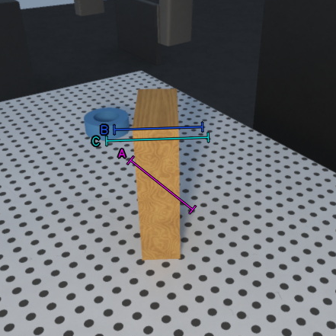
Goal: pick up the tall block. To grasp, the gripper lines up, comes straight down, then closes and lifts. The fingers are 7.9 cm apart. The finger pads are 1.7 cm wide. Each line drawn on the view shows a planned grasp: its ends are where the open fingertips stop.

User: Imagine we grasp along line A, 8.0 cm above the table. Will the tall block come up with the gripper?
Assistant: No.
